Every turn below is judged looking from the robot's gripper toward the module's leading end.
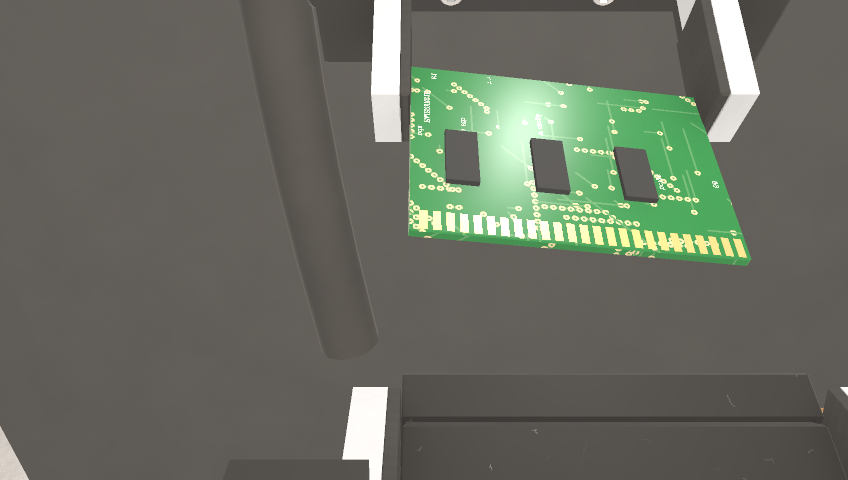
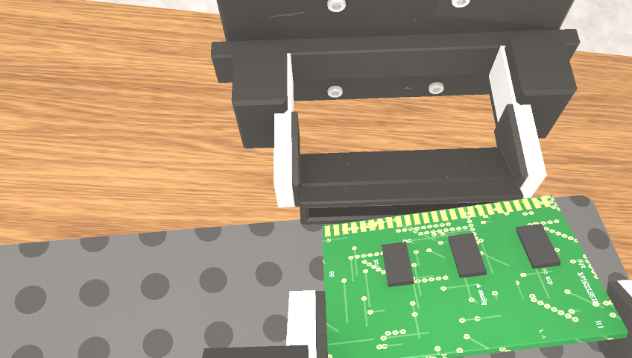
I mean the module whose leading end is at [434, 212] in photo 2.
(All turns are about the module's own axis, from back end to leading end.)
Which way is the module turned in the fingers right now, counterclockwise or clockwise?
counterclockwise
